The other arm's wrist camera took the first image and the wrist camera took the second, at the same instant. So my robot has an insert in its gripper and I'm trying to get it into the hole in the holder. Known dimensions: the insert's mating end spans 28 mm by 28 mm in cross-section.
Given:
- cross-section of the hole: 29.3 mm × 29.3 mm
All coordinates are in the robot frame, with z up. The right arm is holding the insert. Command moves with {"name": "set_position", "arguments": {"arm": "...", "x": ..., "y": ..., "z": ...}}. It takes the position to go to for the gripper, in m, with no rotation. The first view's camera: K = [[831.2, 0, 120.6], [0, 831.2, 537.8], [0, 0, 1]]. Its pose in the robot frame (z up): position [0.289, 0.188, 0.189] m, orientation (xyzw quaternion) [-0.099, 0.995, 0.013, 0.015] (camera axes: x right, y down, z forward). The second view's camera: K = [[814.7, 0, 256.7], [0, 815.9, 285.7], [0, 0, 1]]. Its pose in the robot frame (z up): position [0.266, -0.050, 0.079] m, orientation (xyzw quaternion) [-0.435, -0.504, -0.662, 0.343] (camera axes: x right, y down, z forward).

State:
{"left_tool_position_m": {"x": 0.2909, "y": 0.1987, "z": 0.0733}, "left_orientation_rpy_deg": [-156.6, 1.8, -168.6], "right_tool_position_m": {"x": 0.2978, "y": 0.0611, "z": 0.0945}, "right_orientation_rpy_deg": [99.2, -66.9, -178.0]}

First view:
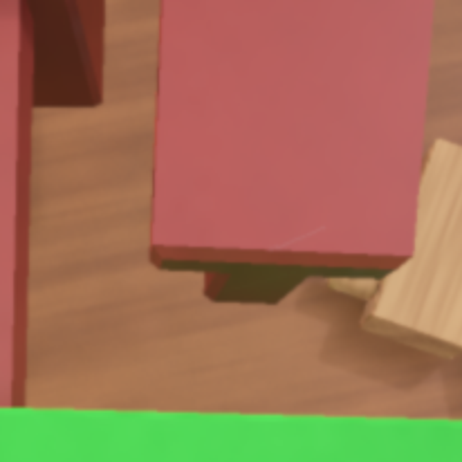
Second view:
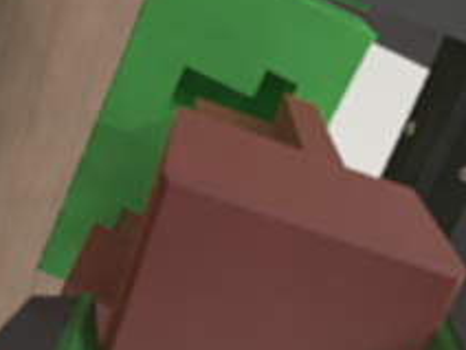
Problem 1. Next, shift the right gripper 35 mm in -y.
{"name": "set_position", "arguments": {"arm": "right", "x": 0.2978, "y": 0.0261, "z": 0.0945}}
